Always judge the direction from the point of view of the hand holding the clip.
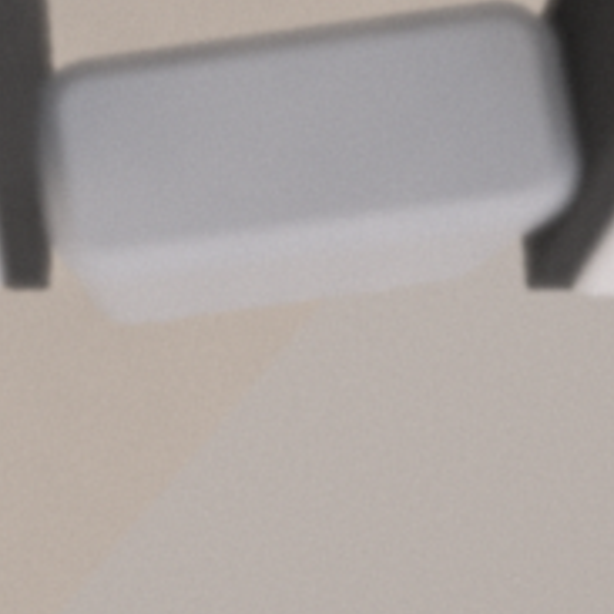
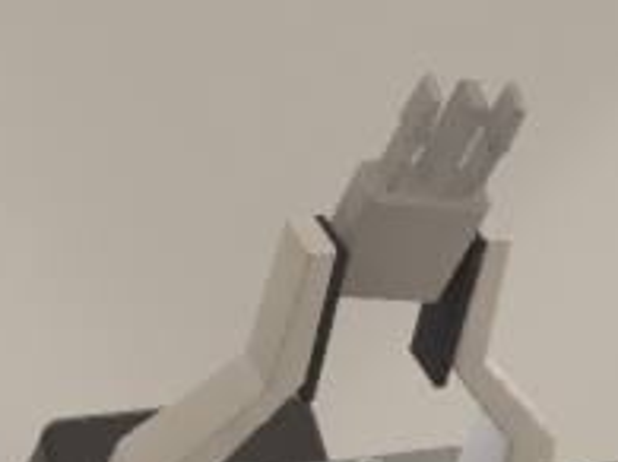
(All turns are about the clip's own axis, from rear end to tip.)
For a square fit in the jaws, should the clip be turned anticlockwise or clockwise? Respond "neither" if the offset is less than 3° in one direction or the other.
Clockwise

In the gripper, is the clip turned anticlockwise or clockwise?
Anticlockwise
